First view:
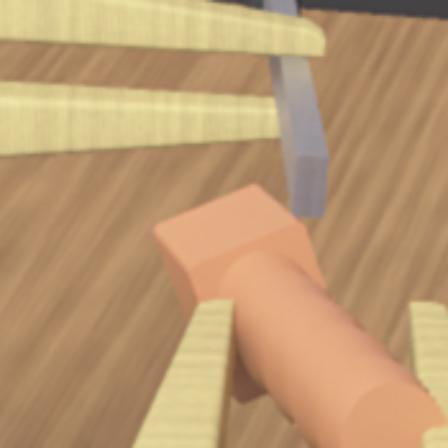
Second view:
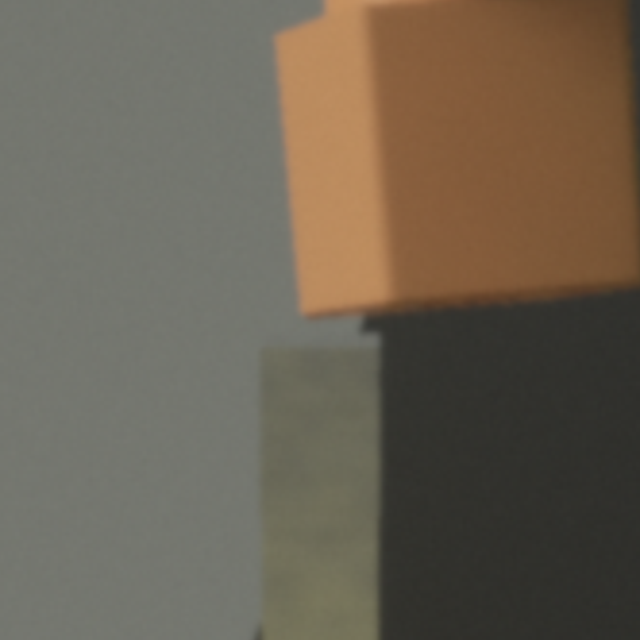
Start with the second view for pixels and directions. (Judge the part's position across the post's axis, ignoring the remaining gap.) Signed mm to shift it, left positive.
7 mm
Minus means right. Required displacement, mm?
7 mm
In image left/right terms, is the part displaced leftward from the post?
No
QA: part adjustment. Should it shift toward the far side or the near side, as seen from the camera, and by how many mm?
Far side, 7 mm
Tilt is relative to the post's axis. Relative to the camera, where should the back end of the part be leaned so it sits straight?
Toward the camera
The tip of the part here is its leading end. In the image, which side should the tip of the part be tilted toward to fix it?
Left
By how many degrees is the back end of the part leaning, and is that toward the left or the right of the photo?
6°, toward the left.
